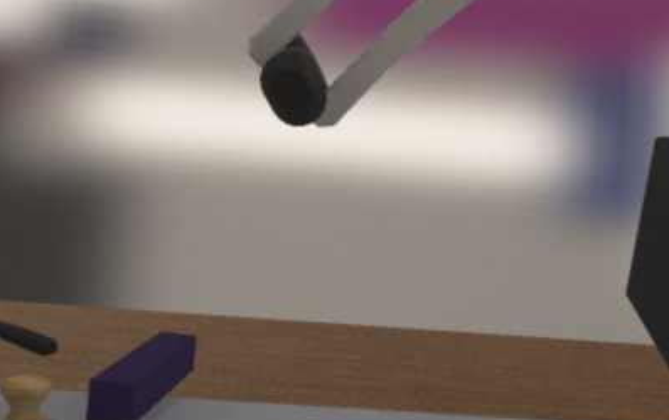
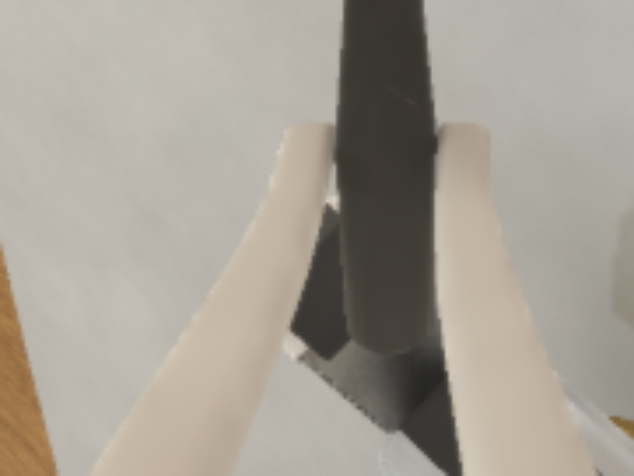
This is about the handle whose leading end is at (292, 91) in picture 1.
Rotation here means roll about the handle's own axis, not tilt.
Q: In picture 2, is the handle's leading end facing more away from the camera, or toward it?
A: Away

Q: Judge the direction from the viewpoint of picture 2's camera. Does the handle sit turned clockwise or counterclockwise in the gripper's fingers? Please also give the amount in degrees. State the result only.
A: Counterclockwise, 14 degrees

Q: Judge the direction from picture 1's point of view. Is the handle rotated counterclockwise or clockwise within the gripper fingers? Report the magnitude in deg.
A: Clockwise, 14 degrees

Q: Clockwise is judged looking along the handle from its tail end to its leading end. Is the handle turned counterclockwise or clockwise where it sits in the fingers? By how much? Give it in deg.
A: Counterclockwise, 14 degrees
